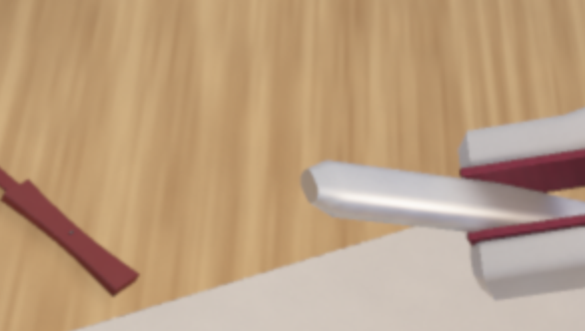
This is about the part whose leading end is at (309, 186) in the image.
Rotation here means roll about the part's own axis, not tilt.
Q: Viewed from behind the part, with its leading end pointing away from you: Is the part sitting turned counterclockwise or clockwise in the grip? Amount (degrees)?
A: 24° clockwise
